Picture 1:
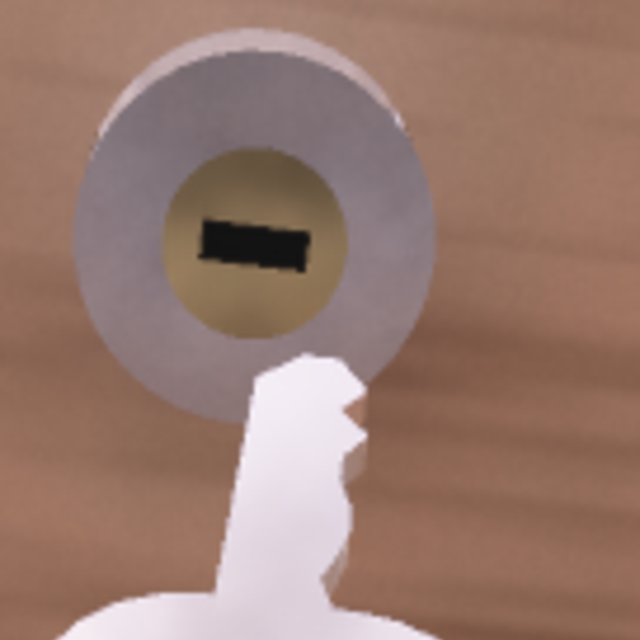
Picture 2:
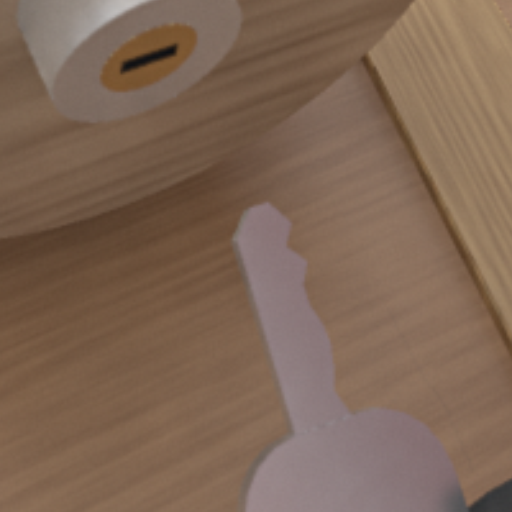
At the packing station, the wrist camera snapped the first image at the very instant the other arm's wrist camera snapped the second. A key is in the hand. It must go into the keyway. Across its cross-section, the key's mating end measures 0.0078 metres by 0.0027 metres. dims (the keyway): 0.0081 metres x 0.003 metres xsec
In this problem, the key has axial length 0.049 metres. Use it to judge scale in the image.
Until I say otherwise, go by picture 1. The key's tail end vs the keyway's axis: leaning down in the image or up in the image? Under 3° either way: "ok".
down
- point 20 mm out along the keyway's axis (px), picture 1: (257, 311)
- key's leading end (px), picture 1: (319, 374)
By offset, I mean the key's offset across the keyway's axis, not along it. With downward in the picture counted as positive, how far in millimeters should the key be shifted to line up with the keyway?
-3.6 mm
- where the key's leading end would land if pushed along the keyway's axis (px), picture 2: (177, 60)
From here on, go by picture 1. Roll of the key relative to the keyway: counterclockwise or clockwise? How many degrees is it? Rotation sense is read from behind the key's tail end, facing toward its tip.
3° counterclockwise
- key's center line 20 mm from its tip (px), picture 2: (310, 382)
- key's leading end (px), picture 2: (256, 206)
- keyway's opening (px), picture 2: (149, 58)
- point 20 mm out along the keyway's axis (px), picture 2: (219, 193)
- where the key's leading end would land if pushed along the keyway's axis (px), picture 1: (308, 295)
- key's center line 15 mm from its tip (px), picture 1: (296, 522)
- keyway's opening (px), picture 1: (254, 245)
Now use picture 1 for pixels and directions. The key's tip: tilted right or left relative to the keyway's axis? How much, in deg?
7° right
